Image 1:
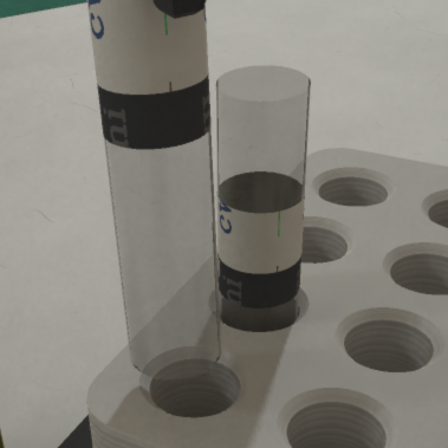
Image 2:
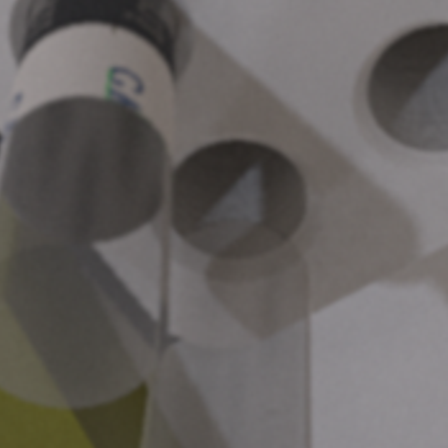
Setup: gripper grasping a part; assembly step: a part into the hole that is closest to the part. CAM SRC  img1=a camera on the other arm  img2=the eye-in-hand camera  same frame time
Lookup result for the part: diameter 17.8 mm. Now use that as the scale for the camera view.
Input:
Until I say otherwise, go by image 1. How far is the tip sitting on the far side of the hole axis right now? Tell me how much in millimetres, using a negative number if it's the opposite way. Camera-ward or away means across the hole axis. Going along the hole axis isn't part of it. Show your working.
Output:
Image 1: tip at [175, 355], hole at [194, 379]
Image 2: tip at [237, 274], hole at [236, 210]
Let g be the gap along the axis, d the offset away from image 1's camera, and s the offset to the right in image 1
s ≈ -3.5 mm
In image 1 it looks 4.8 mm out along the axis: 0.76 g + 0.65 d + 0.01 s = 4.8
In image 2 it looks 7.7 mm out along the axis: 0.59 g - 0.39 d - 0.7 s = 7.7
Solving: g = 7.8 mm, d = -1.7 mm
Answer: -1.7
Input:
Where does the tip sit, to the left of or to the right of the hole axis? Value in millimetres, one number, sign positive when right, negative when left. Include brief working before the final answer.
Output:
Tip at [175, 355], hole at [194, 379]
Gap along the axis ≈ 7.7 mm
Pushed straight in, it lands at [177, 385]
Its miss has a component of 17.5 px left
Scale that way ≈ 4.99 px/mm
Offset = 17.5 / 4.99 = 3.5 mm
Answer: -3.5
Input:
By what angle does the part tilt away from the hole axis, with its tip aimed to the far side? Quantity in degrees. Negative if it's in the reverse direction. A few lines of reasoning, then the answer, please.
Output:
If it were straight, the part would be seen about 51° from end-on
It's seen about 55° from end-on
Its back end leans 55 - 51 = 4° to the far side, so its tip points to the near side
Answer: -4
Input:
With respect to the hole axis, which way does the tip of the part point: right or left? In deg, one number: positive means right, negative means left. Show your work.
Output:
Tip at [175, 355]
50 mm back along its center line: [154, 105]
If it were straight, that would be at [163, 112]
The difference has a component of 8.7 px left
At about 6.19 px/mm, that's 8.7 / 6.19 = 1.4 mm
Its back end leans asin(1.4 / 50) = 2° that way, so its tip points right
Answer: 2
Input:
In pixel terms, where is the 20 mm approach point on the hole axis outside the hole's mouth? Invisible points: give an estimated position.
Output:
[191, 298]
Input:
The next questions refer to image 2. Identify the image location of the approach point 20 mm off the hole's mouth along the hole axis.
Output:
[241, 318]
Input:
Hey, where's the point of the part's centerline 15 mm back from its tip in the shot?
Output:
[232, 361]
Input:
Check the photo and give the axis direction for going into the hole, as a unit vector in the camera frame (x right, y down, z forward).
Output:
[0.00, -0.38, 0.93]
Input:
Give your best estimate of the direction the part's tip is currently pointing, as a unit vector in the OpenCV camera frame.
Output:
[0.07, -0.37, 0.92]
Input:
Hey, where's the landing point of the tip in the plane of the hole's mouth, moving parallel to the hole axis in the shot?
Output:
[235, 235]
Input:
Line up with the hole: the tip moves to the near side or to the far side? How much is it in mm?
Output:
Near side, 3.9 mm
